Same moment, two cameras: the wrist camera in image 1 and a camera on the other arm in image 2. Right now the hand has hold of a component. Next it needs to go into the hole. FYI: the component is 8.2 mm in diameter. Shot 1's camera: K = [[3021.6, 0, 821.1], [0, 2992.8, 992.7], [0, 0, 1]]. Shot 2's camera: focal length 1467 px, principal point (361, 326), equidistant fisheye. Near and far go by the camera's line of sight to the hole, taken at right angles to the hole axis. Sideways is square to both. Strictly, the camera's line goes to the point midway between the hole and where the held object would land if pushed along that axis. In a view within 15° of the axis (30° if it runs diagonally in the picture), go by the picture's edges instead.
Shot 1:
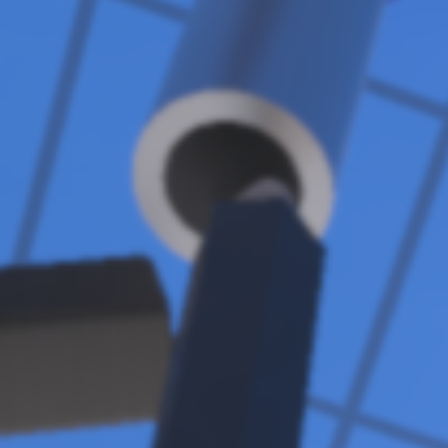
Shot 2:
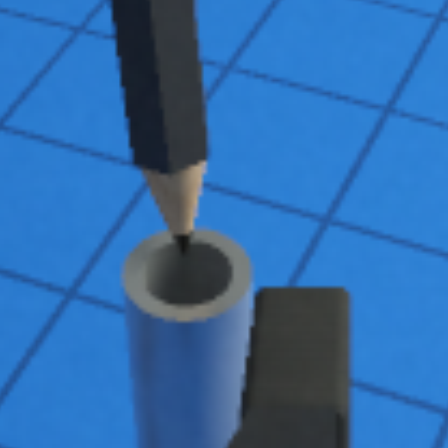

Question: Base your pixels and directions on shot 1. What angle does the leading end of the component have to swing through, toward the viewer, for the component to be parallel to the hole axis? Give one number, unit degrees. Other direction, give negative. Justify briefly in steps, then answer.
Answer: Leading end at (273, 180)
30 mm back along its center line: (238, 373)
If it were straight, that would be at (203, 409)
The difference has a component of 44.5 px toward the viewer
At about 15.32 px/mm, that's 44.5 / 15.32 = 2.9 mm
Its back end leans asin(2.9 / 30) = 6° that way, so its leading end points away from the viewer
Final answer: 6
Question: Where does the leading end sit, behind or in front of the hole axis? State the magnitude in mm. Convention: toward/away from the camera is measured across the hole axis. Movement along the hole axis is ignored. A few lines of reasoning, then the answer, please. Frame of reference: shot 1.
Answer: Shot 1: leading end at (273, 180), hole at (232, 185)
Shot 2: leading end at (183, 251), hole at (186, 272)
Let g be the gap along the axis, d the offset away from shot 1's camera, and s the offset to the right in shot 1
s ≈ 2.3 mm
In shot 1 it looks -1.2 mm out along the axis: 0.45 g + 0.89 d - 0.01 s = -1.2
In shot 2 it looks 2.0 mm out along the axis: 0.71 g - 0.31 d + 0.64 s = 2.0
Solving: g = 0.1 mm, d = -1.4 mm
Final answer: 1.4 mm in front
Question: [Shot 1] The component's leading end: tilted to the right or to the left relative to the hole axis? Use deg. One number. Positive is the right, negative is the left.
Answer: -2
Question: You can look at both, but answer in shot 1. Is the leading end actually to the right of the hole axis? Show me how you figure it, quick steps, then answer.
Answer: Leading end at (273, 180), hole at (232, 185)
Gap along the axis ≈ 0.2 mm
Pushed straight in, it lands at (273, 179)
Its miss has a component of 37.0 px to the right
Scale that way ≈ 16.1 px/mm
Offset = 37.0 / 16.1 = 2.3 mm
Final answer: Yes
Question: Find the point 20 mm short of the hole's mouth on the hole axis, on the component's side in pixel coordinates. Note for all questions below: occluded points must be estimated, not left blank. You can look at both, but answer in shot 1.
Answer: (185, 331)
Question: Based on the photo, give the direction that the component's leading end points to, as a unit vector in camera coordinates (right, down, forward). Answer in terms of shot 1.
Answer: [-0.08, -0.58, 0.81]
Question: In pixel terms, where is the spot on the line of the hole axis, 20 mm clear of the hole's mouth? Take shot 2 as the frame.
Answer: (181, 110)
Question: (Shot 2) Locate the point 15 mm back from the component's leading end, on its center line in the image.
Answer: (168, 126)
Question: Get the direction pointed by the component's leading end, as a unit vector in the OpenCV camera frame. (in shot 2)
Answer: [0.02, 0.73, 0.68]
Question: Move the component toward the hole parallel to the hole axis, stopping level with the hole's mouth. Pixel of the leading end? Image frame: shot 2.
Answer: (183, 253)
